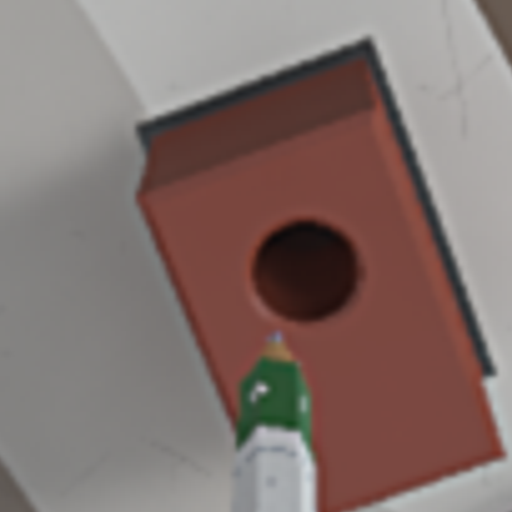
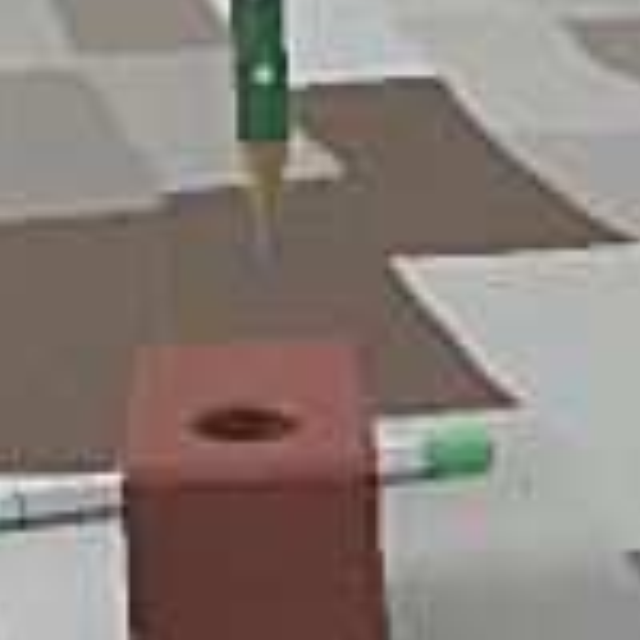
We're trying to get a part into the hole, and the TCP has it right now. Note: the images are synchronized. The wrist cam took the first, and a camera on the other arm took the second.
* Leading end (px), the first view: [275, 336]
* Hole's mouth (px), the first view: [305, 274]
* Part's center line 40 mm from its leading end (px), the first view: [274, 466]
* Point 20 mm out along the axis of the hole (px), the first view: [307, 322]
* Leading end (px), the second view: [269, 262]
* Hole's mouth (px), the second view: [247, 420]
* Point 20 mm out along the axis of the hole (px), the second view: [241, 284]
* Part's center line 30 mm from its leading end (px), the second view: [259, 47]
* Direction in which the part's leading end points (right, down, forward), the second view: [0.07, 0.93, 0.36]
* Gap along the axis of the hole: 23.3 mm
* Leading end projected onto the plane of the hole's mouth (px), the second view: [276, 421]
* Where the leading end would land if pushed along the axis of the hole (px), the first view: [275, 280]

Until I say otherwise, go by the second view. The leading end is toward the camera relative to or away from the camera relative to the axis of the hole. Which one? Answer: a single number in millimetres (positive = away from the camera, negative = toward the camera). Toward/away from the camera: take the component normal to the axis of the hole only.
-0.8

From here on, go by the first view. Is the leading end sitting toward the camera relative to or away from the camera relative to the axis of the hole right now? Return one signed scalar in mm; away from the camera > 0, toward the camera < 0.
0.7
